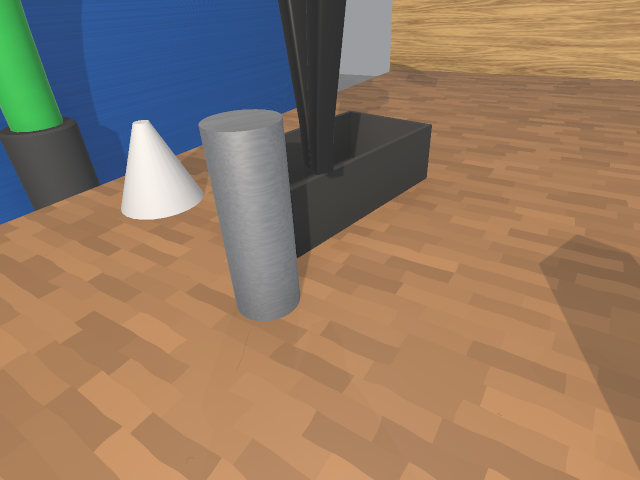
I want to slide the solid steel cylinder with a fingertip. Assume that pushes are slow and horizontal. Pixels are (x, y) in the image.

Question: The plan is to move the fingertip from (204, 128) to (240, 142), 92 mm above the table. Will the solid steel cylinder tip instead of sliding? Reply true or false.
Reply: true
